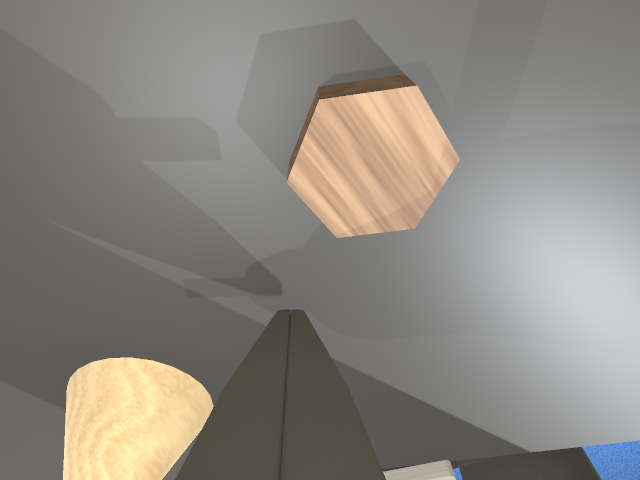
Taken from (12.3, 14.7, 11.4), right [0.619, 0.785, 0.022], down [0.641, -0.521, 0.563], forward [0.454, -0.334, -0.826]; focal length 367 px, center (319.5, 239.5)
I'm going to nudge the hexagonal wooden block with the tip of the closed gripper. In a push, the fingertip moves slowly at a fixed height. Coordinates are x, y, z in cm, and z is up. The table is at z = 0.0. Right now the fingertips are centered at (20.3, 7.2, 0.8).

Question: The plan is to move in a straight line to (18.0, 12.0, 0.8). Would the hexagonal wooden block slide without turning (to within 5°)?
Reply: Yes.

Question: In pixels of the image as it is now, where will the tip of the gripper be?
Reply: (354, 211)

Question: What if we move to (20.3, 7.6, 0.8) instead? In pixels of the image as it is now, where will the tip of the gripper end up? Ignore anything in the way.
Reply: (298, 310)
